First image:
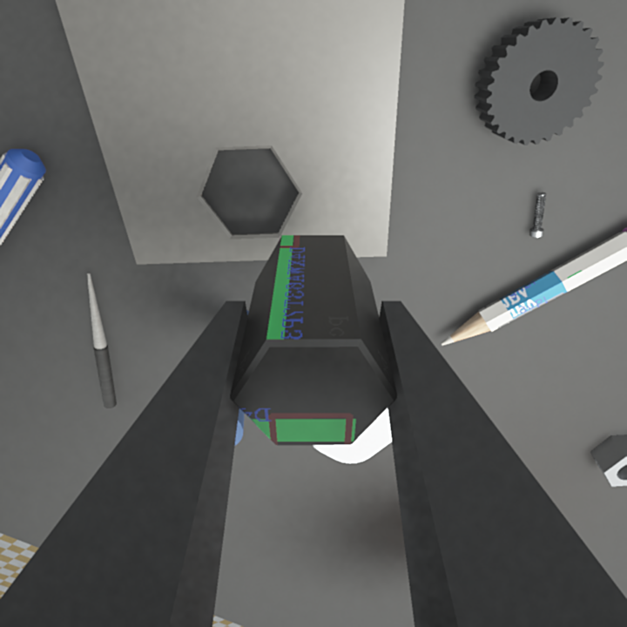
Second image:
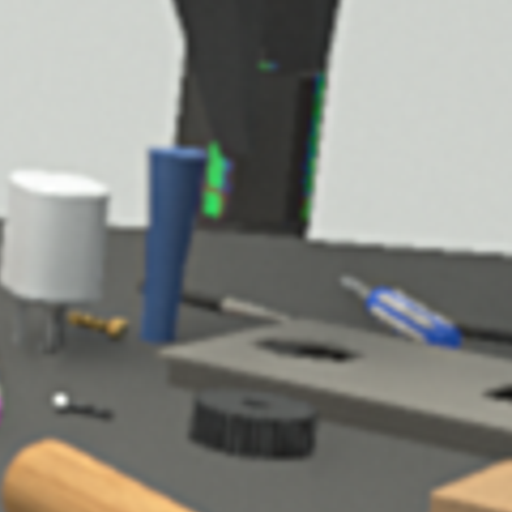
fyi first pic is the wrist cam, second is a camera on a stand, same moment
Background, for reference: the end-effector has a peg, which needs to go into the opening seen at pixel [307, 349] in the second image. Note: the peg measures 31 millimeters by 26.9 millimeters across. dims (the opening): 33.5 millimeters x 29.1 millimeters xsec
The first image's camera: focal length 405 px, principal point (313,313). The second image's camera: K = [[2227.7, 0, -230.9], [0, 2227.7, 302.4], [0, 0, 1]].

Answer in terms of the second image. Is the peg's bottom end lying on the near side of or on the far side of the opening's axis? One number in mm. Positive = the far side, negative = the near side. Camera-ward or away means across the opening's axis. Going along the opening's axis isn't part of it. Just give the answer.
-14.0
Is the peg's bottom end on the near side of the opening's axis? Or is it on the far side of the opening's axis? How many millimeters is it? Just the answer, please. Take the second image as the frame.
14.0 mm to the near side
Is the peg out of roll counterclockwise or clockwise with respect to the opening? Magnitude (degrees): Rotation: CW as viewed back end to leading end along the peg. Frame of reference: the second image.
2° clockwise
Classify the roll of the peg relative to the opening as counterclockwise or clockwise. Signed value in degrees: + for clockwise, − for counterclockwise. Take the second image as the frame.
2
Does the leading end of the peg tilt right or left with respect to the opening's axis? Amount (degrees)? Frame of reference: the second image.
1° right
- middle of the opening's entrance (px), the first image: (249,195)
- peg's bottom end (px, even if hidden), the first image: (313,280)
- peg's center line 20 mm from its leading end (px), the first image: (313,323)
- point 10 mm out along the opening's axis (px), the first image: (245,205)
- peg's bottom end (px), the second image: (254,218)
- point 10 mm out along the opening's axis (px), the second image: (311,316)
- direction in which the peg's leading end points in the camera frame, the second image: [-0.07, 0.98, 0.18]
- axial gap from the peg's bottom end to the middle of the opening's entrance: 39.4 mm
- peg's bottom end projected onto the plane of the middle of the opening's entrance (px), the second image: (239,349)
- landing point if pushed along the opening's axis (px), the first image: (313,225)
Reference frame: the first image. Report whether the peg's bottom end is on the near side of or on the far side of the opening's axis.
far side
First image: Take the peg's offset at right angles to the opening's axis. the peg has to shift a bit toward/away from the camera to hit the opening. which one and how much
toward, 5.8 mm
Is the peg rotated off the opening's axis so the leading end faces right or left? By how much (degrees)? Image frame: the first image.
0°
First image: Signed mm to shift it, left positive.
23.3 mm
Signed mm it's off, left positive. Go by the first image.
-23.3 mm
